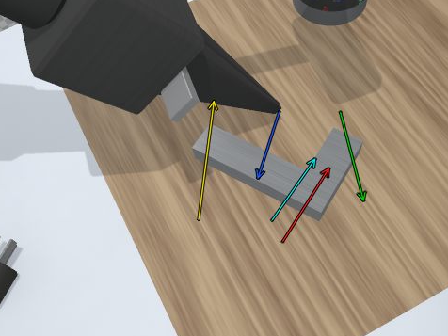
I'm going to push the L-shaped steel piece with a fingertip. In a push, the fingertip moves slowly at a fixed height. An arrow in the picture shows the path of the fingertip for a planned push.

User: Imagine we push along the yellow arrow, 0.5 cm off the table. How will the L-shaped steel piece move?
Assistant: It slides, and turns clockwise by about 25° (seen from above).

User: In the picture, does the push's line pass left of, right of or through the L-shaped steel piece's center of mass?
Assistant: Left of it

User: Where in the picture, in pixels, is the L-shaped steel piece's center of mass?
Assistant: (283, 168)

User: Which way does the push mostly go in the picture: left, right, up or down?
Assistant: up

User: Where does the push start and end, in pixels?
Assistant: From (198, 219) to (213, 101)
